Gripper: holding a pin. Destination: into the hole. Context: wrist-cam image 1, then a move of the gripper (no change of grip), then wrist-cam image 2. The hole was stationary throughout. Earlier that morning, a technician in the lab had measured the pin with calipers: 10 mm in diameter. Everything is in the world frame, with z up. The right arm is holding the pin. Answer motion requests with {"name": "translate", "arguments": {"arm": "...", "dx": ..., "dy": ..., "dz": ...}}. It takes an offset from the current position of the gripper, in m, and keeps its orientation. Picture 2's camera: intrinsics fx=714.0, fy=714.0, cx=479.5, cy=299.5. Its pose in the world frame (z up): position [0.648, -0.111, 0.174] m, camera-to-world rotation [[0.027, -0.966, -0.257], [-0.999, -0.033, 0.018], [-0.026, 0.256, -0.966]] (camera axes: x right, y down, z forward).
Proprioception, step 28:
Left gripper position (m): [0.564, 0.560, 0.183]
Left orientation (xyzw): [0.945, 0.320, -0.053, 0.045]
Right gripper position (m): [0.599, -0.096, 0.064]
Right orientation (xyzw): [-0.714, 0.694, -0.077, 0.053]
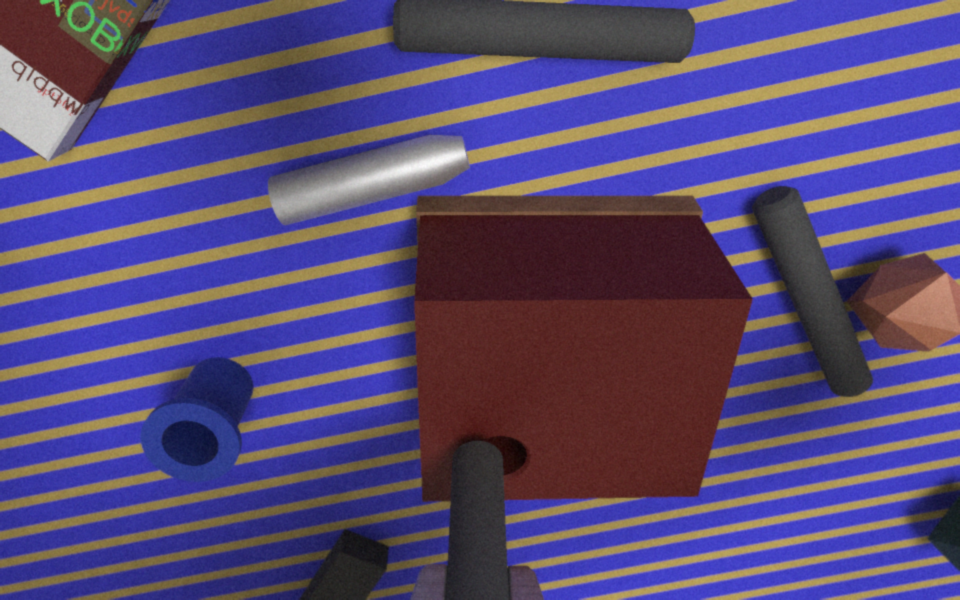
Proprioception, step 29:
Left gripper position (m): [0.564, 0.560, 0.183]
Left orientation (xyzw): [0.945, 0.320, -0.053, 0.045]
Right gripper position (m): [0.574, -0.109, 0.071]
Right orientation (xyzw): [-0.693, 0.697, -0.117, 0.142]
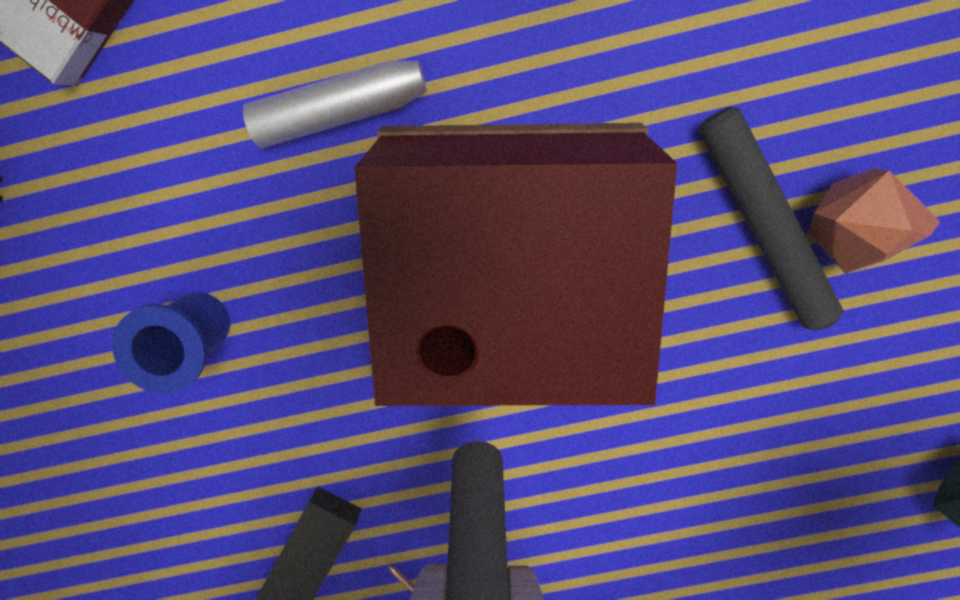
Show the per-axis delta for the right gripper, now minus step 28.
[-0.025, -0.013, 0.007]

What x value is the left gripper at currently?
0.564

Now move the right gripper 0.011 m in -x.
{"name": "translate", "arguments": {"arm": "right", "dx": -0.011, "dy": 0.000, "dz": 0.000}}
